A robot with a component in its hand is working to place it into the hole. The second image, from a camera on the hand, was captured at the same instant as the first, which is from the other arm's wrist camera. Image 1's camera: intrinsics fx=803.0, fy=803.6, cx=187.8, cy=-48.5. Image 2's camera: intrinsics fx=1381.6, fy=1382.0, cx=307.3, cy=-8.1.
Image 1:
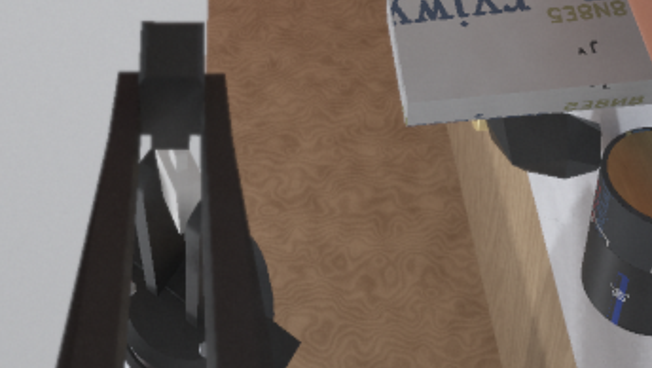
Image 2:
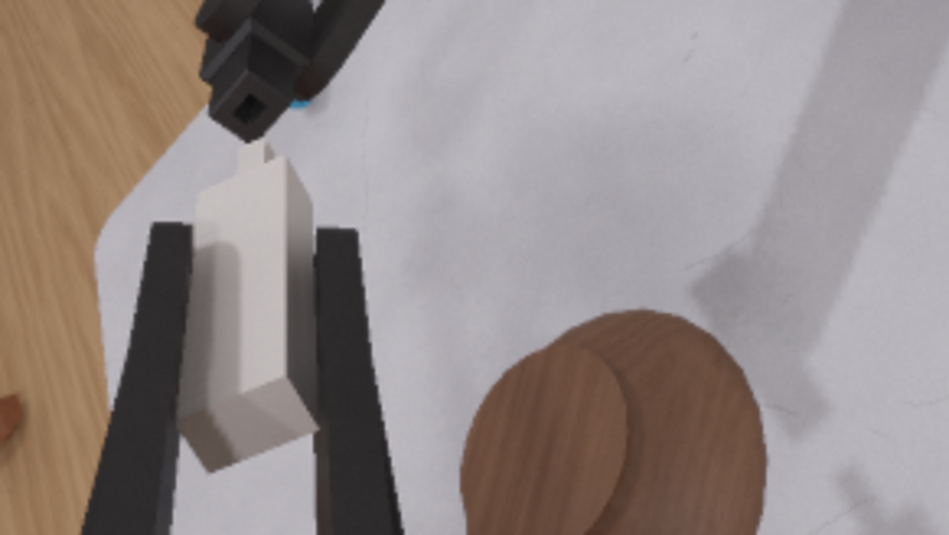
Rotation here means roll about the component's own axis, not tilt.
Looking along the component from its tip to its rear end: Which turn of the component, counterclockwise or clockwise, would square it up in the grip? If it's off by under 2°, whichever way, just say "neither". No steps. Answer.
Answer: Counterclockwise
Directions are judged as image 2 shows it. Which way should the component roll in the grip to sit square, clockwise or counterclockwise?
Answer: Clockwise
